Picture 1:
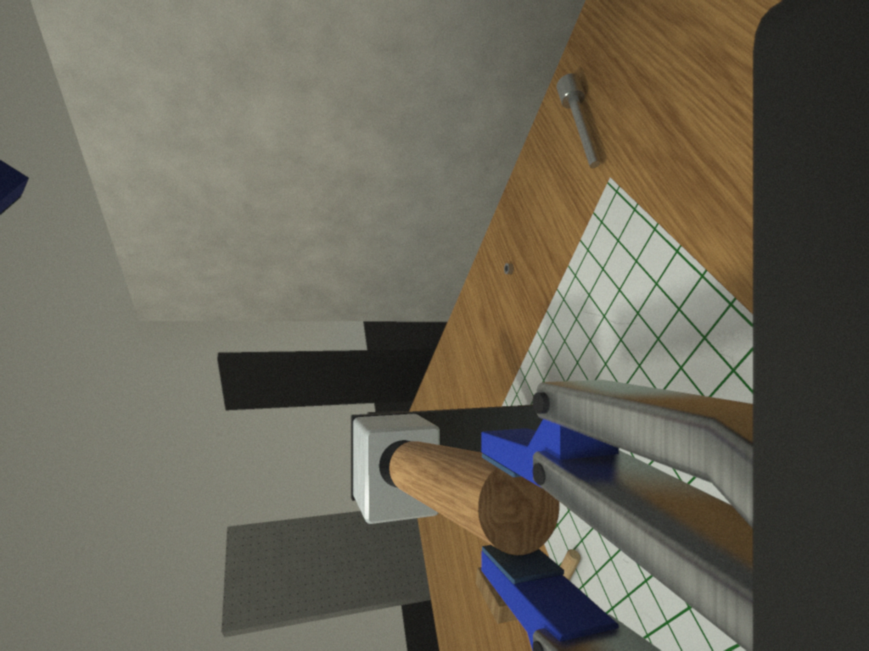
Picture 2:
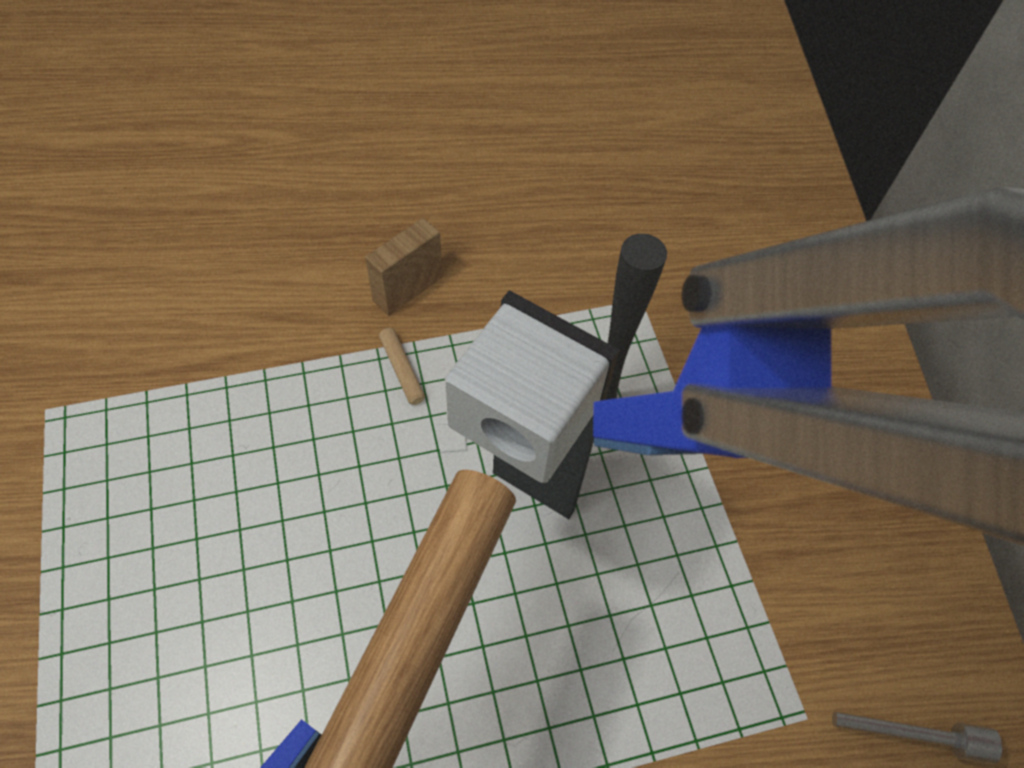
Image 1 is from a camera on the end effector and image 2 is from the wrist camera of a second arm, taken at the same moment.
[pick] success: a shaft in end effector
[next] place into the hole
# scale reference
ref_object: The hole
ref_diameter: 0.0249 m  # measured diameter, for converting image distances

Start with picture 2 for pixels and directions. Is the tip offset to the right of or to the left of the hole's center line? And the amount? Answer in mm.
right, 3.8 mm
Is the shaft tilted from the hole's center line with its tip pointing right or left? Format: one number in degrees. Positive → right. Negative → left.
-9
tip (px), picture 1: [414, 467]
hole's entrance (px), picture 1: [402, 463]
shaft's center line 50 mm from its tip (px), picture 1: [448, 479]
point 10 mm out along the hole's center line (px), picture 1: [407, 468]
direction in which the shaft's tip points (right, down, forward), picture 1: [-0.30, 0.17, 0.94]
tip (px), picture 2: [485, 488]
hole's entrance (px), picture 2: [507, 440]
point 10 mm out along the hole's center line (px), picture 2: [493, 459]
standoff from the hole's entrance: 20.9 mm
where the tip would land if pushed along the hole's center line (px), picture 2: [516, 445]
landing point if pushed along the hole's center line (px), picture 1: [403, 456]
